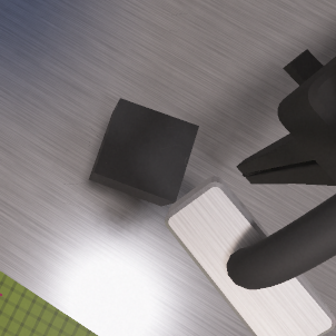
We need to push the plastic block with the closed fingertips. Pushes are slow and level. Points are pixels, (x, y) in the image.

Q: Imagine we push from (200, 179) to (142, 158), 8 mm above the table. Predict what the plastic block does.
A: It slides along with almost no turn.
